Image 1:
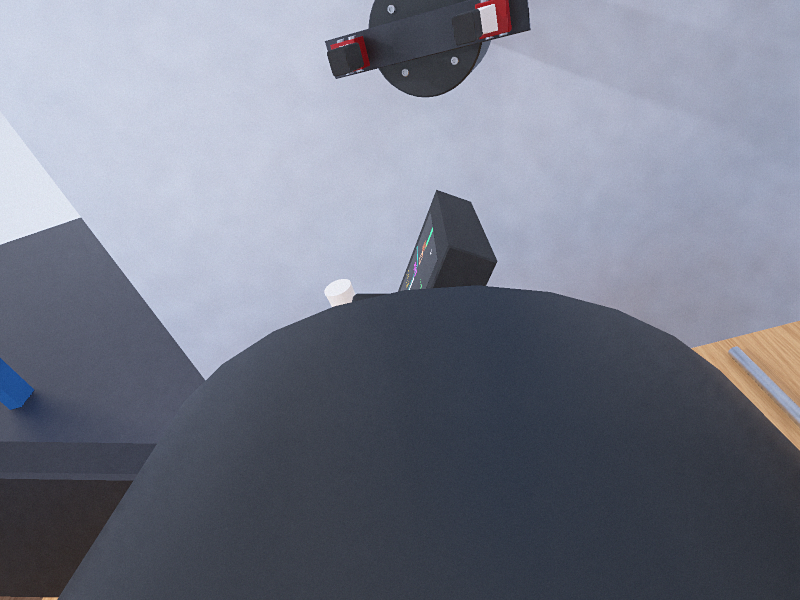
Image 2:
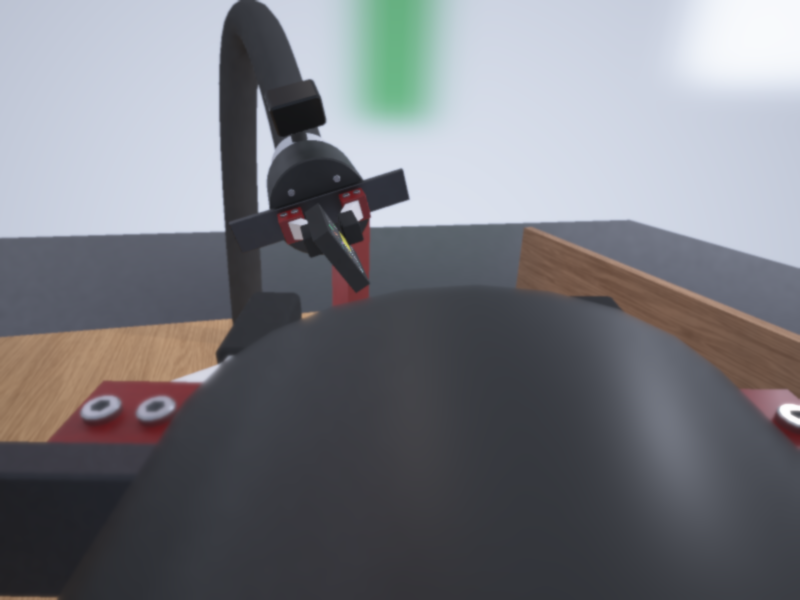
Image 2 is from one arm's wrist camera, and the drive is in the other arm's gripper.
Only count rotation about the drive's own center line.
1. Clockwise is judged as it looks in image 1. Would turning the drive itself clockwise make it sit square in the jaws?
No
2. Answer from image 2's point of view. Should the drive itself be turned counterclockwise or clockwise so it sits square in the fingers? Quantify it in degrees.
Clockwise, 19°
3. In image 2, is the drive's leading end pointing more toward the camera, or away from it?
Toward
